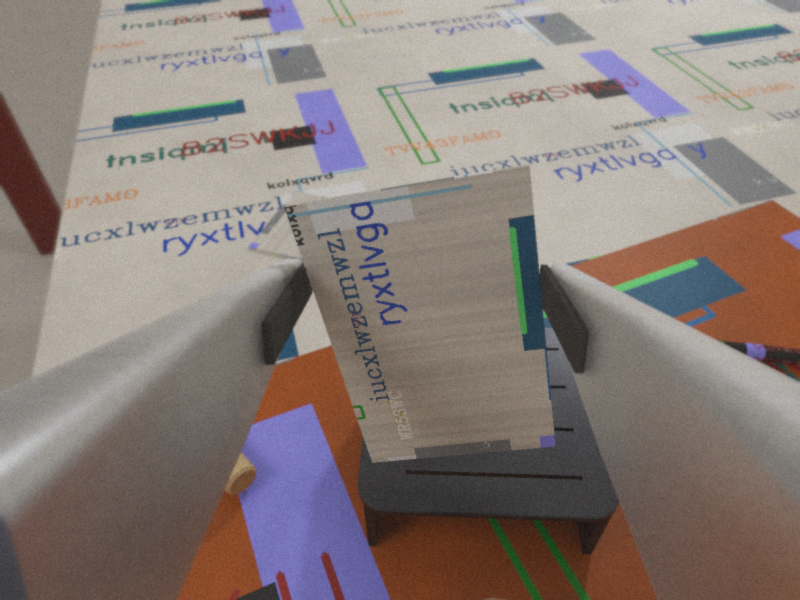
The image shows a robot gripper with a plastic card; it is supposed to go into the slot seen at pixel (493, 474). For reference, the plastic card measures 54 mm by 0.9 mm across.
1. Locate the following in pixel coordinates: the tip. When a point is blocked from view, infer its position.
[461, 453]

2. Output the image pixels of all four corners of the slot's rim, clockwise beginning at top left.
[409, 470], [579, 475], [579, 479], [409, 474]

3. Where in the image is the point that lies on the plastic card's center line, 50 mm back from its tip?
[431, 318]

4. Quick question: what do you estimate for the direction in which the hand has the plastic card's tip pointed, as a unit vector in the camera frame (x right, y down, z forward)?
[0.20, 0.81, 0.55]

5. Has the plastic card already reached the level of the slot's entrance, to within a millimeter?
No

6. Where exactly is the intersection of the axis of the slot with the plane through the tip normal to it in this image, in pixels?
[498, 452]

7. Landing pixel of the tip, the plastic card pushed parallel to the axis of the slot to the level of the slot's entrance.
[458, 475]

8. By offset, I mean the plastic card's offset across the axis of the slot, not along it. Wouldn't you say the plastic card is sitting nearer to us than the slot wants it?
Yes

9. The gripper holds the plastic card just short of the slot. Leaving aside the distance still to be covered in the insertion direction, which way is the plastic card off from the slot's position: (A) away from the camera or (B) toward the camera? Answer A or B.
B

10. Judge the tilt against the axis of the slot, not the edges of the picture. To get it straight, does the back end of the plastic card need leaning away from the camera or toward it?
Toward the camera

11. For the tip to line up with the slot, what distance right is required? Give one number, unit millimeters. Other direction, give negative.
10.5

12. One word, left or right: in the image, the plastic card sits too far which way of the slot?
left

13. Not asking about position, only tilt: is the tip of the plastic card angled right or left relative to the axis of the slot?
Right

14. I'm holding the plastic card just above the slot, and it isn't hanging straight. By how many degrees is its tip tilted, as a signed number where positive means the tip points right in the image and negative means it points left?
13°
